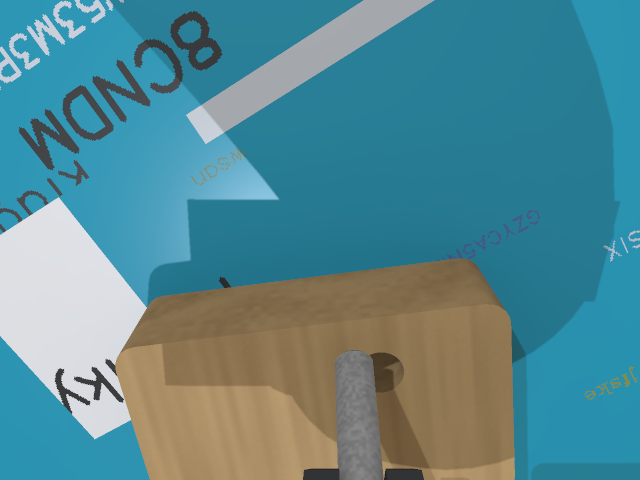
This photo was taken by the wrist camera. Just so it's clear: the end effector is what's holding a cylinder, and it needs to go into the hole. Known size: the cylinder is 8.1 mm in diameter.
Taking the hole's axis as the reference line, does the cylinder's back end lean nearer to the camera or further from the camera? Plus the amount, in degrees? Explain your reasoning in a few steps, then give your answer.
If it were straight, the cylinder would be seen about 33° from end-on
It's seen about 52° from end-on
Its back end leans 52 - 33 = 19° further from the camera, so its tip points nearer to the camera
=> Further, 19 degrees
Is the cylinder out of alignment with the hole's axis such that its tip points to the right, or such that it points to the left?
Right
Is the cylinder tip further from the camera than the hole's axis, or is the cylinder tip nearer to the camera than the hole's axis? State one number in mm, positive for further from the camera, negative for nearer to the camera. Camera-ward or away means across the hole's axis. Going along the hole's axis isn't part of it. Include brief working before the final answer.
Tip at (353, 359), hole at (380, 372)
Gap along the axis ≈ 4.2 mm
Pushed straight in, it lands at (352, 348)
Its miss has a component of 27.2 px nearer to the camera
Scale that way ≈ 3.87 px/mm
Offset = 27.2 / 3.87 = 7.0 mm
=> -7.0
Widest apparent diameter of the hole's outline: 47 px
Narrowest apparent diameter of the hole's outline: 40 px
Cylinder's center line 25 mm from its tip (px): (360, 471)
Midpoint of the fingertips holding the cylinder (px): (361, 478)
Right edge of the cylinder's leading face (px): (368, 357)
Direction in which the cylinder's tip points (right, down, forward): [0.00, -0.65, 0.76]
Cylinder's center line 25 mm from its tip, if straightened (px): (361, 439)
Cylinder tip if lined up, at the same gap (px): (382, 383)
